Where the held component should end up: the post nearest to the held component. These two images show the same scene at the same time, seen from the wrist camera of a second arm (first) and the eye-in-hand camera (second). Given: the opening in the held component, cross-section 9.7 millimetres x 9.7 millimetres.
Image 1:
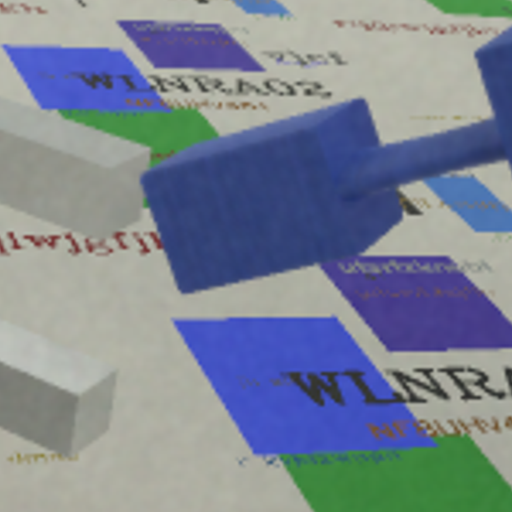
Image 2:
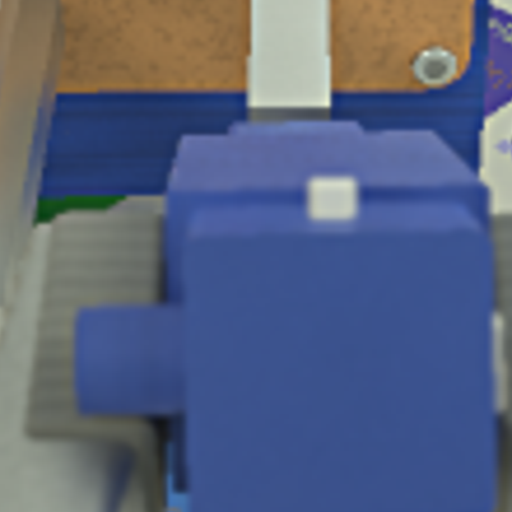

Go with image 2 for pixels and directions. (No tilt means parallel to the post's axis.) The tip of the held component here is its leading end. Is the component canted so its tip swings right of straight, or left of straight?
Left
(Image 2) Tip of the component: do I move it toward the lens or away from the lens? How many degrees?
Toward the lens, 31°
